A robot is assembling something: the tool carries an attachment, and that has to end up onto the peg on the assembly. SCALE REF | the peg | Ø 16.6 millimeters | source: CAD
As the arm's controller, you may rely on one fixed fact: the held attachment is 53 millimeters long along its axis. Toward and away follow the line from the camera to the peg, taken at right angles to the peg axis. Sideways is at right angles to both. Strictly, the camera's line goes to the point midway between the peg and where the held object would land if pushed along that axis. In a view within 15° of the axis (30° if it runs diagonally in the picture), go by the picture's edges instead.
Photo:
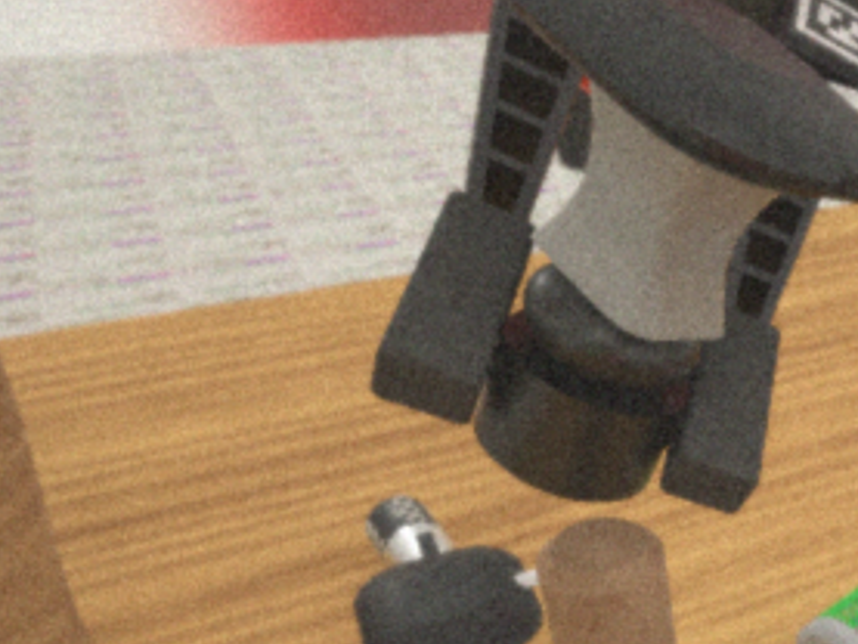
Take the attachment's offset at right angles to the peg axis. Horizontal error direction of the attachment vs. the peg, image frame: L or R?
L
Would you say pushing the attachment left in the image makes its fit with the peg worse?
Yes
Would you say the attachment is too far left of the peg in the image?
Yes
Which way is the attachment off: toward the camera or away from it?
Away from the camera, 2 mm.
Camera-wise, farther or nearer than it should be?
Farther
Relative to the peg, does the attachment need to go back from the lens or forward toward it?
Forward toward the lens, 2 mm.
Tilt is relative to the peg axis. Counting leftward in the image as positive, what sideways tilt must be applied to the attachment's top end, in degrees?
25°
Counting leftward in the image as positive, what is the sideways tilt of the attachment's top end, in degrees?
-25°
